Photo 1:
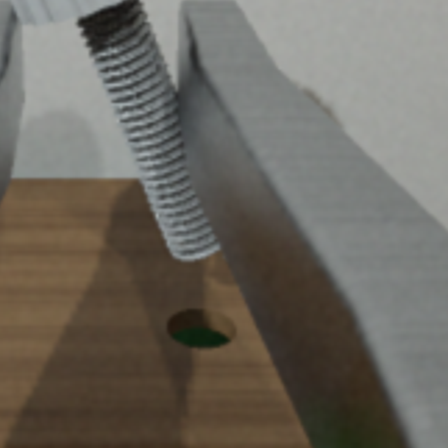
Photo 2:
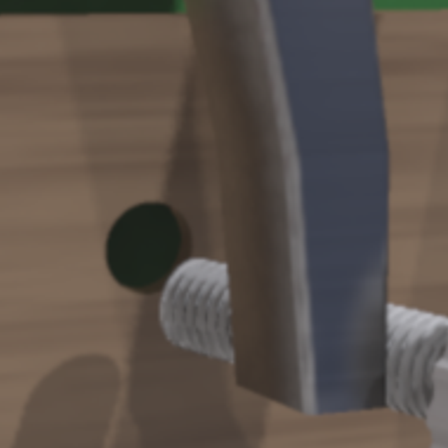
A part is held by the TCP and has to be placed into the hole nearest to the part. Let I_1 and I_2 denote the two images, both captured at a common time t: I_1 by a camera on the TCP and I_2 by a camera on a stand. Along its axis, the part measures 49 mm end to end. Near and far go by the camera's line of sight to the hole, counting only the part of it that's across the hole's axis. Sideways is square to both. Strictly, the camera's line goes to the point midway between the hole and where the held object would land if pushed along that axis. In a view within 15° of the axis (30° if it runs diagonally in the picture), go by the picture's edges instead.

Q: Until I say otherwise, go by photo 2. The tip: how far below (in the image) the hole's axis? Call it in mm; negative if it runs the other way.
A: 2.9

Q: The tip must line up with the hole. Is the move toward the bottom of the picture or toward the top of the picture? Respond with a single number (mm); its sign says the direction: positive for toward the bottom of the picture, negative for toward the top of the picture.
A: -2.9

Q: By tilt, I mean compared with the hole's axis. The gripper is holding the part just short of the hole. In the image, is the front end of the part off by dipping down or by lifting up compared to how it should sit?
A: down

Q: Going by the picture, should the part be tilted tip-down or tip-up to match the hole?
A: tip-up

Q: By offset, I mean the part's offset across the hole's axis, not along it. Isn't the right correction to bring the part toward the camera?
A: Yes

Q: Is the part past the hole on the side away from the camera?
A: Yes

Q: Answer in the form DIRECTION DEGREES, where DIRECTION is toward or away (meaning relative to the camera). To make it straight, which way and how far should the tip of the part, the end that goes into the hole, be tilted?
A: away 18

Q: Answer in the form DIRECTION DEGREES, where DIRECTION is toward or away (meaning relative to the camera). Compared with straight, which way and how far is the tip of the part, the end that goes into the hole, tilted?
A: toward 18

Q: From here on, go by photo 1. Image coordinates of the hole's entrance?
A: (201, 328)

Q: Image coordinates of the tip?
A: (201, 242)

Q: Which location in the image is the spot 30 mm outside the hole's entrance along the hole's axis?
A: (208, 143)

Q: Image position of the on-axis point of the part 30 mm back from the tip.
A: (130, 65)

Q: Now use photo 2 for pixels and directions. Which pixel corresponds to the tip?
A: (191, 303)

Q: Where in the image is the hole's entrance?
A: (149, 248)

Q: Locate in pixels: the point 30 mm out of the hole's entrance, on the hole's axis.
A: (259, 310)

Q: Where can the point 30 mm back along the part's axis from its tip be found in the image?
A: (408, 361)

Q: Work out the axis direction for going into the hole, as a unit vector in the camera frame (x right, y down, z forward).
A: [-0.37, -0.32, 0.87]

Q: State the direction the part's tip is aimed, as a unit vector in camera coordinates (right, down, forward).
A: [-0.68, -0.26, 0.68]

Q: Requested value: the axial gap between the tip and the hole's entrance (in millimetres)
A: 12.6 mm

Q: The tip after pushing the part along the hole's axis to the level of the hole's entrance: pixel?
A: (148, 277)

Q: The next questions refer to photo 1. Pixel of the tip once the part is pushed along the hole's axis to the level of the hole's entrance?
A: (199, 315)
